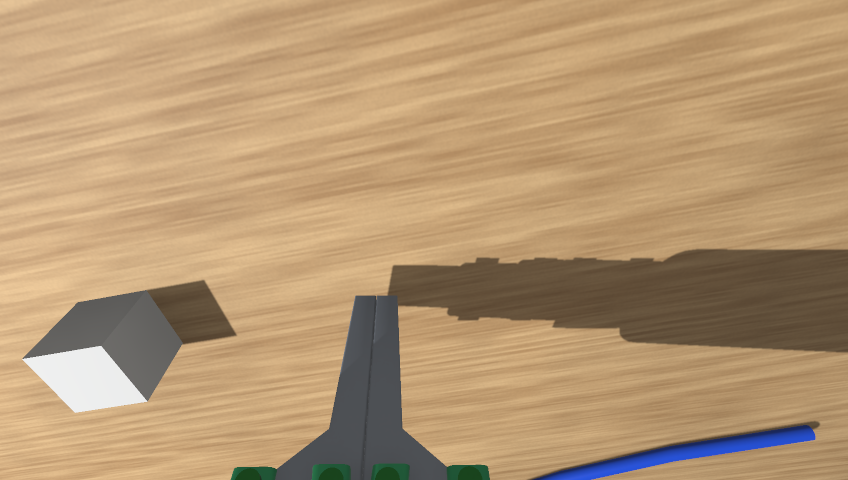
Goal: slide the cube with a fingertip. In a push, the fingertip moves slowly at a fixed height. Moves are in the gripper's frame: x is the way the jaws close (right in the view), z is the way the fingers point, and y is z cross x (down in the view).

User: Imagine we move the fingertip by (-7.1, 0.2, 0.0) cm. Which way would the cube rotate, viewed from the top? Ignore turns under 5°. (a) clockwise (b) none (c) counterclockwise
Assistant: c

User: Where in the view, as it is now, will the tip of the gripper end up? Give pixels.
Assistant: (113, 319)

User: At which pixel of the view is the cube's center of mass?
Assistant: (111, 350)

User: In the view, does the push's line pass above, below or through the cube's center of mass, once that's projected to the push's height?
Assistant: Above it

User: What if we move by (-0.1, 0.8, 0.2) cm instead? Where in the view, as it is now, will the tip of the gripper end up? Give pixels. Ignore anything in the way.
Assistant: (377, 322)

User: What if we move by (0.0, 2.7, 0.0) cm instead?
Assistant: (382, 364)

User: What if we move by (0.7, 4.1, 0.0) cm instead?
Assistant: (406, 386)

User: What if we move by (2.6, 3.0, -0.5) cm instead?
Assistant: (466, 382)
